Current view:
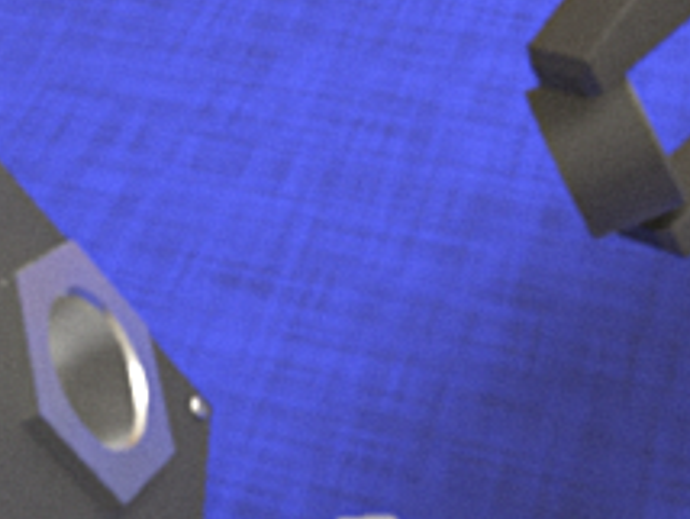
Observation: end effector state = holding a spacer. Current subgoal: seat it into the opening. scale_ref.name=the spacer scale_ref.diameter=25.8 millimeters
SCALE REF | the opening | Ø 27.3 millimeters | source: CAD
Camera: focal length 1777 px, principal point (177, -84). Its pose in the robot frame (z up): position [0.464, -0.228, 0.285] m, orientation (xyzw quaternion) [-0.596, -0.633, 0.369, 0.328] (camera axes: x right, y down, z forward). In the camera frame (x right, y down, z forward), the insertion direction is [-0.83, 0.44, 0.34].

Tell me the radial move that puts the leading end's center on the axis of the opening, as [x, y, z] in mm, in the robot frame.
[1.1, -0.4, 0.6]
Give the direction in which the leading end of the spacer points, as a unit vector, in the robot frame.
[0.14, -0.89, -0.44]
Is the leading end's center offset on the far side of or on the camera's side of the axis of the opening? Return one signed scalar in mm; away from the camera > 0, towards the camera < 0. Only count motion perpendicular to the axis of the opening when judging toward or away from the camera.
1
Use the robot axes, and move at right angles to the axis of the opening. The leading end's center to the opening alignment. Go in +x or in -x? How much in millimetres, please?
+x, 1 mm
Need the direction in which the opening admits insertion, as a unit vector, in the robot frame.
[0.00, -0.85, -0.53]
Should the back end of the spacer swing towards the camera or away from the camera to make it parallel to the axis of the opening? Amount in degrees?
Towards, 10°
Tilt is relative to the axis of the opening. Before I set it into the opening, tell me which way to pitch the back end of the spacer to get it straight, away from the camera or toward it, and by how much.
Toward the camera by 10°
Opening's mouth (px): (98, 366)
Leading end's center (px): (559, 165)
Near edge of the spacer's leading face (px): (555, 167)
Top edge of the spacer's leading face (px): (523, 91)
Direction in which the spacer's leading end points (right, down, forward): [-0.88, 0.43, 0.18]
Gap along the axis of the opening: 89 mm
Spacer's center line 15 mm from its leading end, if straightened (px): (646, 127)
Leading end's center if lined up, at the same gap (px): (557, 166)
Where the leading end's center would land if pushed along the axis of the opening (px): (101, 364)
